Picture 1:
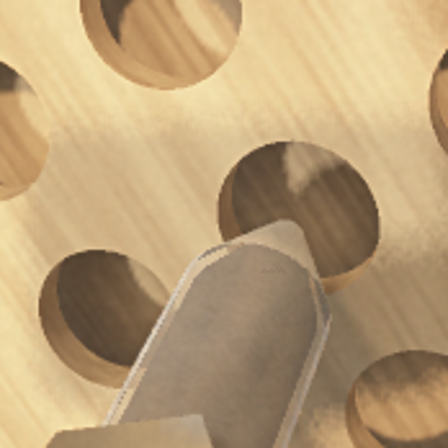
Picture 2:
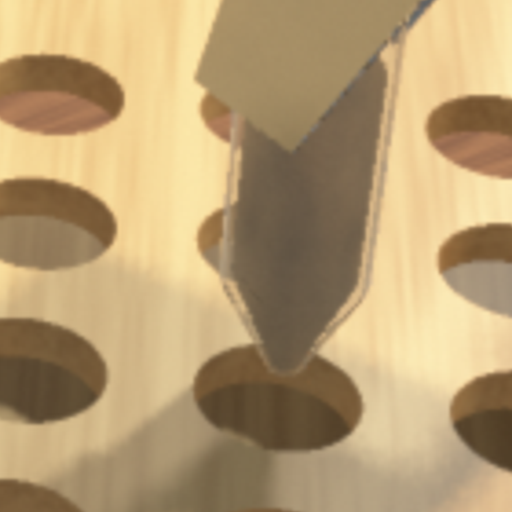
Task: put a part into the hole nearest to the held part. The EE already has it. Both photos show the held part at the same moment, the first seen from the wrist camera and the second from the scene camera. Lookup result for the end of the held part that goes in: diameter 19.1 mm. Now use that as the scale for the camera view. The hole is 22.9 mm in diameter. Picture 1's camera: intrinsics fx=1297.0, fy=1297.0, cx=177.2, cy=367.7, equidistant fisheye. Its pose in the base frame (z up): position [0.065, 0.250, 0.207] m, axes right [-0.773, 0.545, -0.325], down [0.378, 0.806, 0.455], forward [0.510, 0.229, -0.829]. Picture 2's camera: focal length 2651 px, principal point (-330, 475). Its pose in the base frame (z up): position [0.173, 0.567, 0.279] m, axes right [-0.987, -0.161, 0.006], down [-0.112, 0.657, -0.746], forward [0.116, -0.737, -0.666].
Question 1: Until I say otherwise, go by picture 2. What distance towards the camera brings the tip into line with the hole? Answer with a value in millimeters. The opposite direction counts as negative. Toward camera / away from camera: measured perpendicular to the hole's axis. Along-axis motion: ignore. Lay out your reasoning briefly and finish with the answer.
Picture 2: tip at (284, 363), hole at (277, 396)
Picture 1: tip at (286, 235), hole at (297, 221)
Let g be the gap along the axis, d the offset away from picture 2's camera, and s the offset to the right in picture 2
s ≈ 0.0 mm
In picture 2 it looks 4.5 mm out along the axis: 0.78 g + 0.63 d = 4.5
In picture 1 it looks 2.4 mm out along the axis: 0.43 g - 0.49 d - 0.76 s = 2.4
Solving: g = 5.7 mm, d = 0.1 mm
So: +0.1

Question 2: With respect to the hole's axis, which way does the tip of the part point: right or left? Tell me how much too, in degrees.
right, 3 degrees

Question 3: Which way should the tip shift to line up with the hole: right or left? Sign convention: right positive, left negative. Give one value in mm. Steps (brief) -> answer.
Tip at (284, 363), hole at (277, 396)
Gap along the axis ≈ 5.6 mm
Pushed straight in, it lands at (277, 395)
Its miss has a component of 0.1 px right
Scale that way ≈ 7.56 px/mm
Offset = 0.1 / 7.56 = 0.0 mm
So: 0.0

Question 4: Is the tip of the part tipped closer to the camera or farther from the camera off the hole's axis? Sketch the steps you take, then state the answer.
If it were straight, the part would be seen about 52° from end-on
It's seen about 43° from end-on
Its back end leans 52 - 43 = 9° closer to the camera, so its tip points farther from the camera
So: farther
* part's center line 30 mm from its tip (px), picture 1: (224, 373)
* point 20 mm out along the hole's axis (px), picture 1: (257, 279)
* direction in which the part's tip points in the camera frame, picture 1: [0.30, -0.60, 0.74]
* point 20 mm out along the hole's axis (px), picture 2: (302, 279)
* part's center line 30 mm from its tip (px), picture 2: (303, 202)
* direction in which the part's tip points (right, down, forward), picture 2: [0.10, 0.64, 0.76]
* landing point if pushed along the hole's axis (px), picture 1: (297, 220)

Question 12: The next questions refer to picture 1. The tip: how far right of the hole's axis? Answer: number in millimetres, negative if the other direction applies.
-0.1
